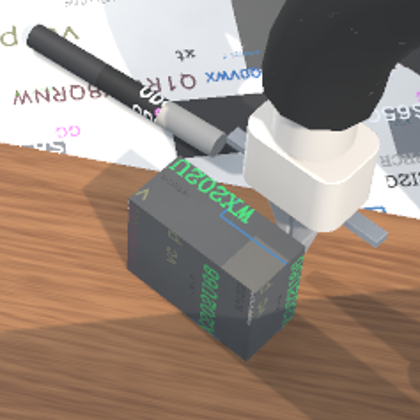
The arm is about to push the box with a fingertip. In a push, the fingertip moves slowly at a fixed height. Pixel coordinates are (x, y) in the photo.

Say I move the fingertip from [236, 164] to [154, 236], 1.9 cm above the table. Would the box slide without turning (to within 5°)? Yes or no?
No
